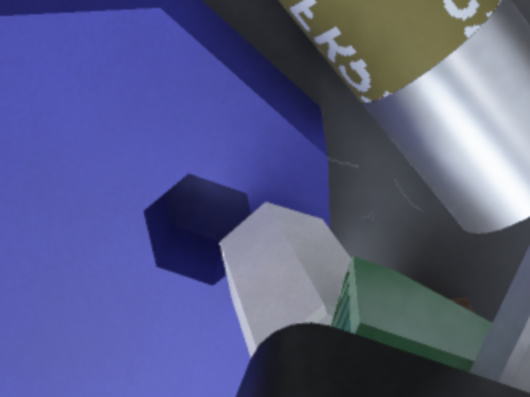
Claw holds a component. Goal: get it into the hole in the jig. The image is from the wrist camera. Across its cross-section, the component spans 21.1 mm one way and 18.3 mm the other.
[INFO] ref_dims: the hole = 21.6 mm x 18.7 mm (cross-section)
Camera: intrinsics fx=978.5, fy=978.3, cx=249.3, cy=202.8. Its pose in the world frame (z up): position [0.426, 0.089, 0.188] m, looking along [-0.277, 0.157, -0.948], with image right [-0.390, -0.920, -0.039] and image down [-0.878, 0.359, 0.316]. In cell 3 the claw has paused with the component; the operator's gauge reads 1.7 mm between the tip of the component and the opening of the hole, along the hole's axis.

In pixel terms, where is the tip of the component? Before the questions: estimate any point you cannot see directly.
[275, 257]

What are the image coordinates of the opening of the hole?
[201, 230]

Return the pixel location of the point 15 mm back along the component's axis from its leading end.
[290, 285]

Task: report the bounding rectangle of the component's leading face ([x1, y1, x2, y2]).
[226, 208, 324, 304]

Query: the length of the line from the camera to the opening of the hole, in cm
17.3 cm

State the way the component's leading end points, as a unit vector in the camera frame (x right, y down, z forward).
[-0.13, -0.26, 0.96]

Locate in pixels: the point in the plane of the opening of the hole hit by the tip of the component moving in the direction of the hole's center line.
[276, 253]

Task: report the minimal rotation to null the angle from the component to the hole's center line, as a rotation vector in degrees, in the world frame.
[-10, 1, 0]

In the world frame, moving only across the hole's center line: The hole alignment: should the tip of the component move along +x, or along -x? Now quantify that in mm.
9 mm +x

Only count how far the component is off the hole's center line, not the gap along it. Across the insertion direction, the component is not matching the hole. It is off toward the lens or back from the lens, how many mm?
Back from the lens, 2 mm.

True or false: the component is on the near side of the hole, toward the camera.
False

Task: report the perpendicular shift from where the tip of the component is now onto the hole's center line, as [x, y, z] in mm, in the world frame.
[9.0, 10.6, 0.0]

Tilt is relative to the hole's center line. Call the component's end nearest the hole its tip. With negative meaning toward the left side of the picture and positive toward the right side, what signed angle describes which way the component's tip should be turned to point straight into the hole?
+9°

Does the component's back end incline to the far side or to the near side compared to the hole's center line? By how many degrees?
5° to the near side

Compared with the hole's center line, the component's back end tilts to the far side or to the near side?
Near side

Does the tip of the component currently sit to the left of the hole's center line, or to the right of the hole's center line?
Right

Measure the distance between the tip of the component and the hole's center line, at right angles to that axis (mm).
14

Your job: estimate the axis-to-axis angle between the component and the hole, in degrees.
10
